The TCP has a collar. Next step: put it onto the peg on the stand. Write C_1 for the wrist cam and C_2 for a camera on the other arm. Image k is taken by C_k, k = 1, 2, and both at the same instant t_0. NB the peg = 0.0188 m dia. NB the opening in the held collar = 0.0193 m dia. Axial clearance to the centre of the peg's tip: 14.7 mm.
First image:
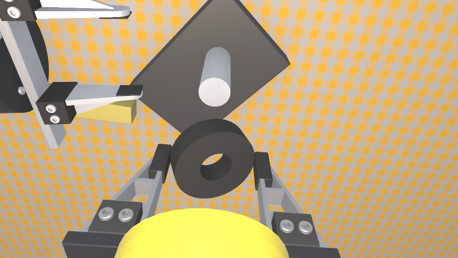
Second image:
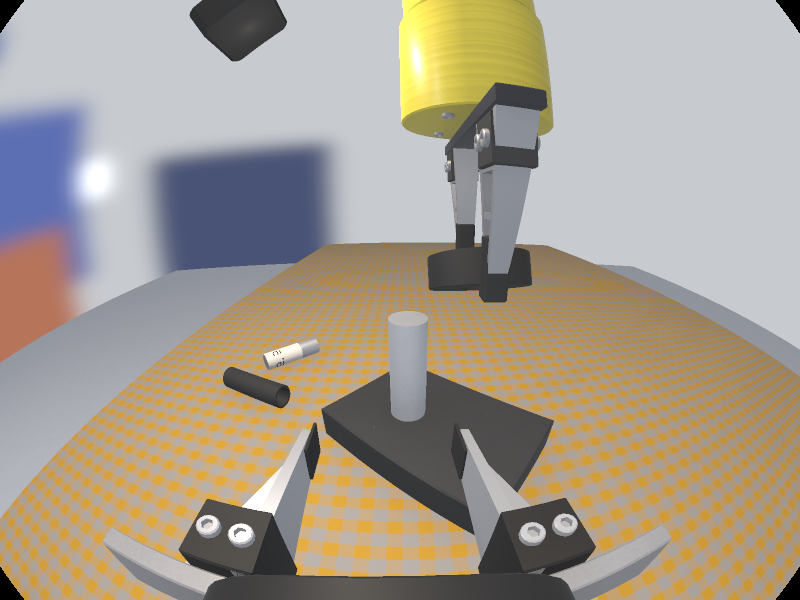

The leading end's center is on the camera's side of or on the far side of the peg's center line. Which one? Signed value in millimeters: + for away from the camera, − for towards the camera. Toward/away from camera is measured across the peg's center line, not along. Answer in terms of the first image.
33
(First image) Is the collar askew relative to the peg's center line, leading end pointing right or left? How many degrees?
Left, 20°
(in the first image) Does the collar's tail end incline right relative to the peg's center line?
Yes
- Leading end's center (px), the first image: [209, 152]
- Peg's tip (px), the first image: [214, 92]
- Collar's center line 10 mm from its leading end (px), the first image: [214, 162]
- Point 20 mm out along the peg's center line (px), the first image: [212, 109]
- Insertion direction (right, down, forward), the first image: [0.01, -0.56, 0.83]
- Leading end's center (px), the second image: [480, 287]
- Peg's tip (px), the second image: [408, 318]
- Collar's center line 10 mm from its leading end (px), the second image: [479, 266]
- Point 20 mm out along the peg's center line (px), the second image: [407, 276]
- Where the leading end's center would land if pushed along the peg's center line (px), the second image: [478, 317]
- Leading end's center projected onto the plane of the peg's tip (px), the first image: [210, 138]
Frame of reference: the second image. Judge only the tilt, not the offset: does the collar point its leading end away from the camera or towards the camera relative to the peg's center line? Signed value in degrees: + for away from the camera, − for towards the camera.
-20
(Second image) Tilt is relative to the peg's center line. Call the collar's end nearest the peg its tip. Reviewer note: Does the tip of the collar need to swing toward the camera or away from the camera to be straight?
The tip needs to swing 20° away from the camera.
